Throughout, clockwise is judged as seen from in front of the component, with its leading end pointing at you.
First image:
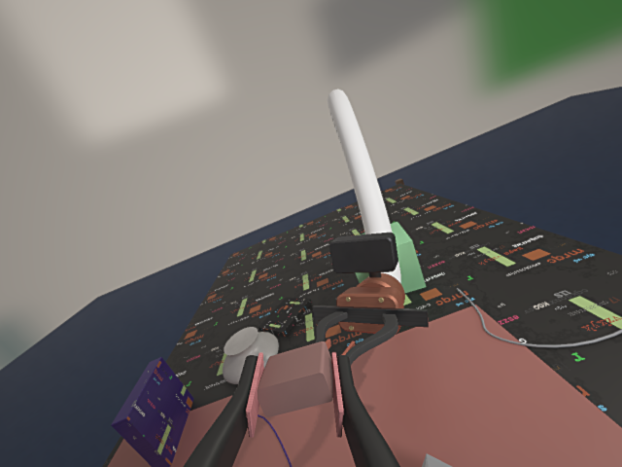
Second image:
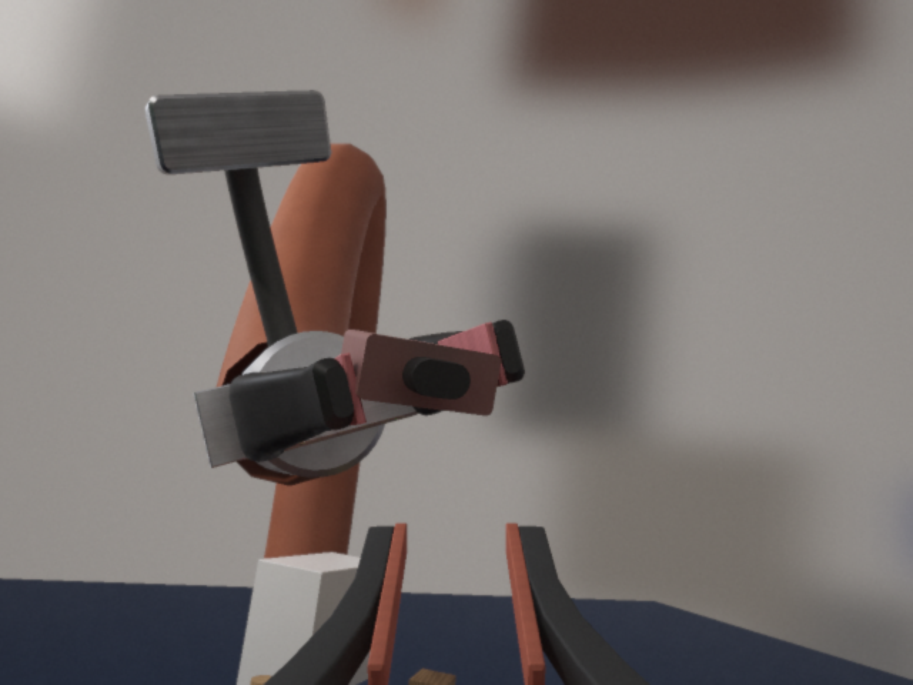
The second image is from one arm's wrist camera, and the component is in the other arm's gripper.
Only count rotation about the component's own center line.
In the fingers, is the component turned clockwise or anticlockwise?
clockwise
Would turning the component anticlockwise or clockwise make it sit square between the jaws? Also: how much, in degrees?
anticlockwise, 20.5°
